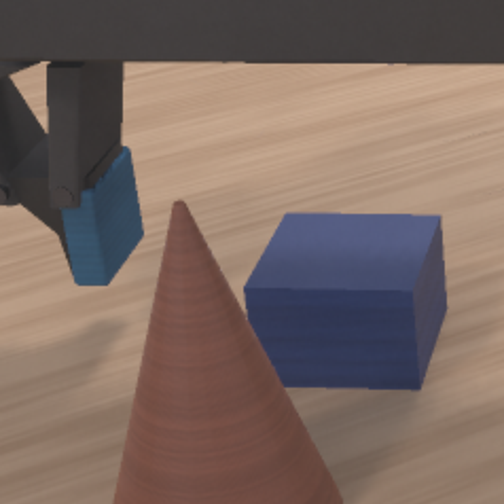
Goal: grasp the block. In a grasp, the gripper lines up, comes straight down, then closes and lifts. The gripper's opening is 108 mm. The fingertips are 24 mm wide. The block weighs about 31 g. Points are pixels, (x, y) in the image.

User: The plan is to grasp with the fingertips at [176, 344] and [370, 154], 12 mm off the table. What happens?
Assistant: A finger catches its edge, and pushes it aside.
